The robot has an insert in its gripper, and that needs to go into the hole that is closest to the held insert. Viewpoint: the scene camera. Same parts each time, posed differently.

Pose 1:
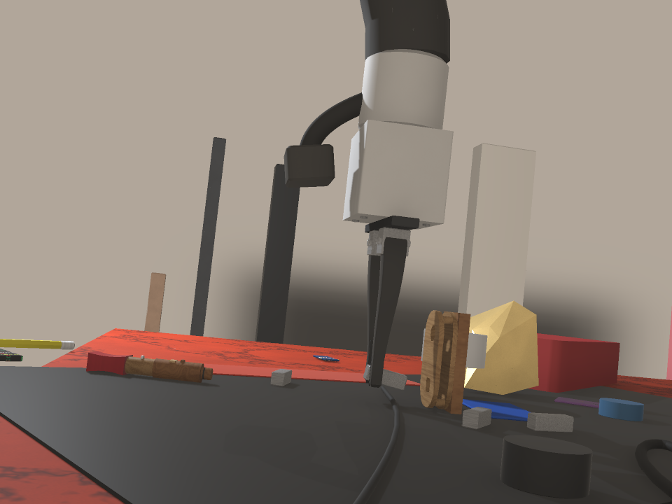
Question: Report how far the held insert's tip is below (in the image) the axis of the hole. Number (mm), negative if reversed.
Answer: -0.3

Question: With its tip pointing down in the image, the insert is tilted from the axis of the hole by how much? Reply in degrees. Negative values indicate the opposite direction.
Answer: 10

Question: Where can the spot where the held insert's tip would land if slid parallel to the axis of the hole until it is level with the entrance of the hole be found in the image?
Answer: [426, 384]

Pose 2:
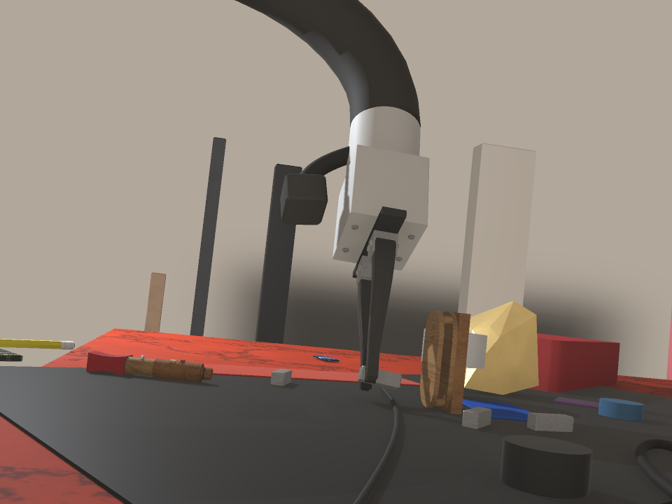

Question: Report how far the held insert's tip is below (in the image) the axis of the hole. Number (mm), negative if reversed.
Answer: -0.2

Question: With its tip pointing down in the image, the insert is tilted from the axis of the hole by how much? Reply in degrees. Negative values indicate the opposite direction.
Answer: 8

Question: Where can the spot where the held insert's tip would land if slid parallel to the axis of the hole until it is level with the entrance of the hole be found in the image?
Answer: [427, 384]

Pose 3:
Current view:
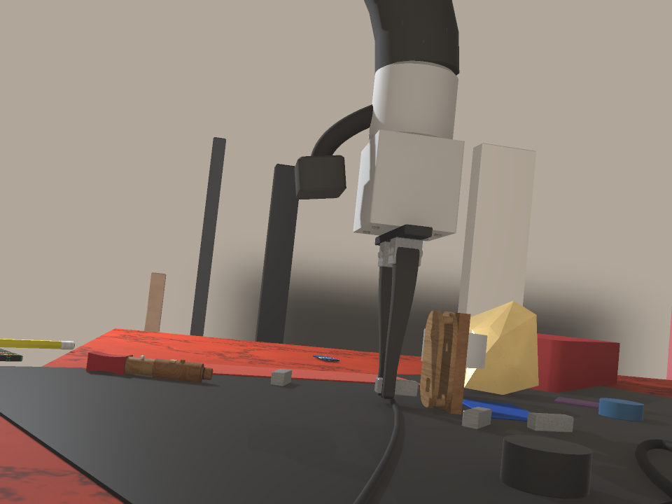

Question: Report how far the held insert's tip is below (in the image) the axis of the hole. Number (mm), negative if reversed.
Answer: 3.0

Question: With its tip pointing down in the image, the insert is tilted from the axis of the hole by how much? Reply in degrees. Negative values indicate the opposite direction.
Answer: 0

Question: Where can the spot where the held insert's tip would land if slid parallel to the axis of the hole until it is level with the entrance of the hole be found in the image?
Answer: [428, 389]

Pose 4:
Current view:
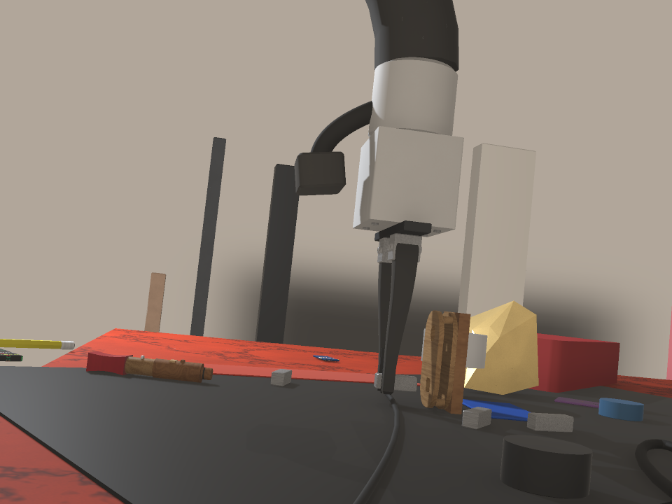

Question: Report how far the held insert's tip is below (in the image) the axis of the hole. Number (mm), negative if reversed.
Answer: 0.0

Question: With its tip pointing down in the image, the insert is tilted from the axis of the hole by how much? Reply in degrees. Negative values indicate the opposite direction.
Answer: 0

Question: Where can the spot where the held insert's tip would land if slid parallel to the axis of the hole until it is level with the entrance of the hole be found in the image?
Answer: [427, 385]

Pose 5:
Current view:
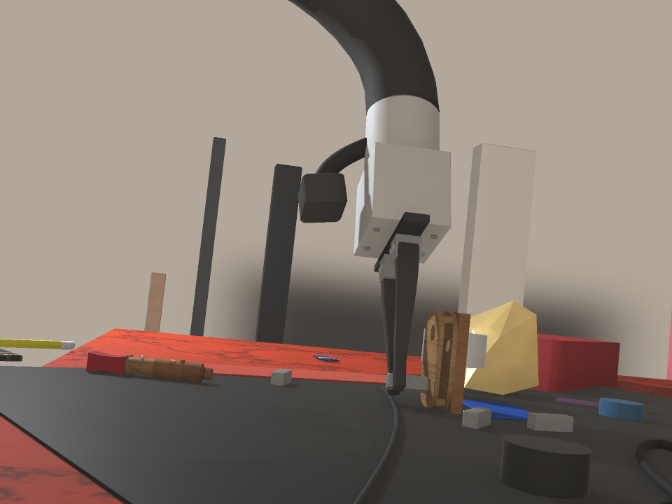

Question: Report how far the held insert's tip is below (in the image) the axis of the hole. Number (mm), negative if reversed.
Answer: 0.0

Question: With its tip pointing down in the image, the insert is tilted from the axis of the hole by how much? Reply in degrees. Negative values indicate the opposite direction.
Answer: 0

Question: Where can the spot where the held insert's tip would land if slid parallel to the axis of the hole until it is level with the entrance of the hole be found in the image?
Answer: [427, 385]

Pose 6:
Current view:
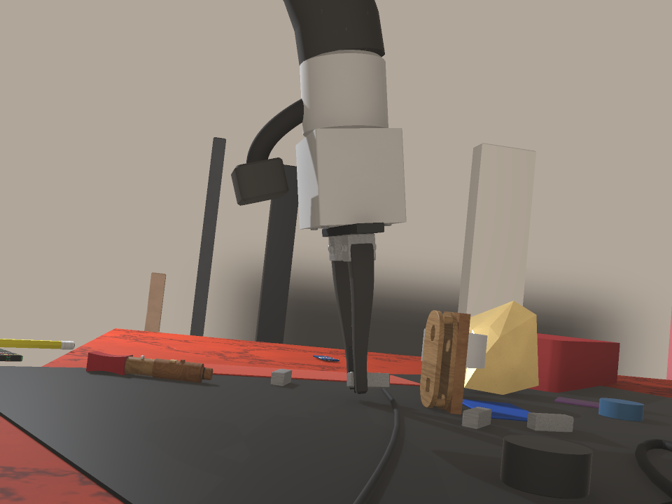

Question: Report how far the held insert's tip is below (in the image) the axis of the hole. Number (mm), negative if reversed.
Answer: -0.5

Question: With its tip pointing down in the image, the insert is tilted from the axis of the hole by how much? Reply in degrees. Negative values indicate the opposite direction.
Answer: -3

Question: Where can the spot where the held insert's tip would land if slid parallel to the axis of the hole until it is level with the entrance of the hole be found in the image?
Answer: [425, 384]

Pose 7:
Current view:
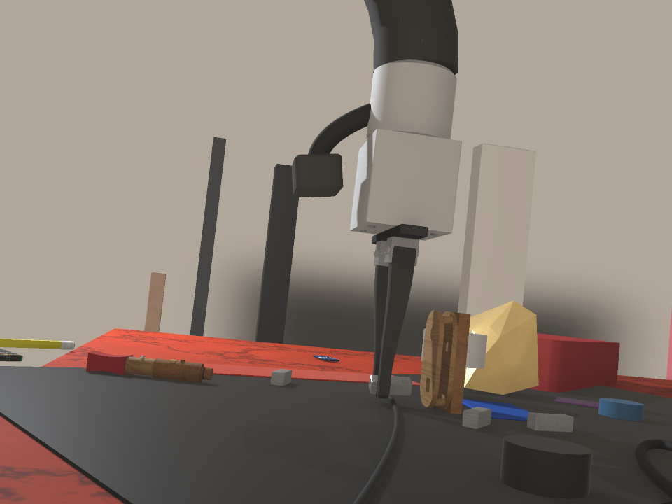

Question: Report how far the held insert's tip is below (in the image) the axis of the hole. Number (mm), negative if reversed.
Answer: 1.8

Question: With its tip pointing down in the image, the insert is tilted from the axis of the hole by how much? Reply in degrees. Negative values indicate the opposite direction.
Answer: -2

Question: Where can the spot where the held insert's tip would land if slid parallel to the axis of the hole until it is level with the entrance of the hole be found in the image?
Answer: [428, 388]

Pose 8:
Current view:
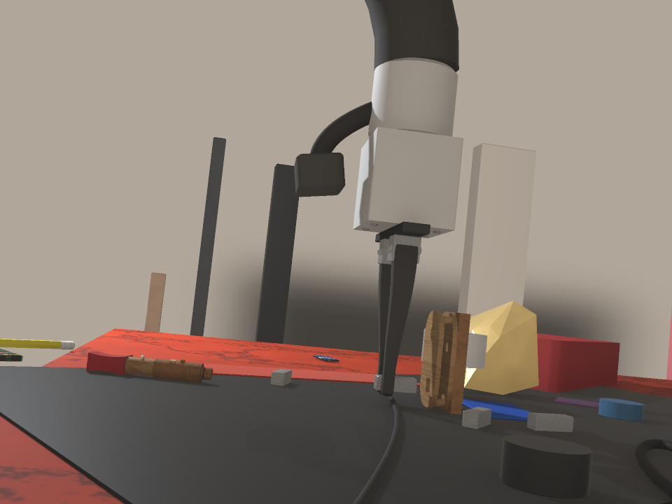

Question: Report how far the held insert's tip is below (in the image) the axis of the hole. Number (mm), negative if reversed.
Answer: 1.1

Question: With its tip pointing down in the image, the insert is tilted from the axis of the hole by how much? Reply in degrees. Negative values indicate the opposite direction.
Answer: 0

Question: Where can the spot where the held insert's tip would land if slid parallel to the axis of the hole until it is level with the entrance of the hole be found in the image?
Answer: [428, 386]
